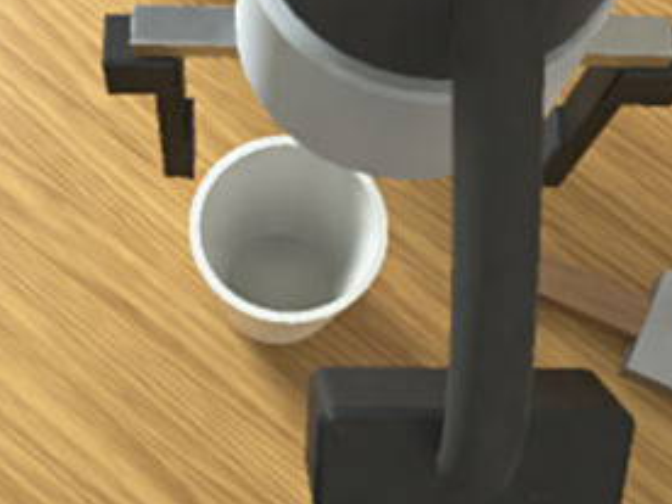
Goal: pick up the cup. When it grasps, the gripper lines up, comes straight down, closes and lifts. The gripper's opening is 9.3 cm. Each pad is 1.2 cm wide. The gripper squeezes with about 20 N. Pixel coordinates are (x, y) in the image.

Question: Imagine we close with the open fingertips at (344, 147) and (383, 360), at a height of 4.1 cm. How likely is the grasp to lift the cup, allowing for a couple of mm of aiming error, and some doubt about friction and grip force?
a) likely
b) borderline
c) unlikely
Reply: c
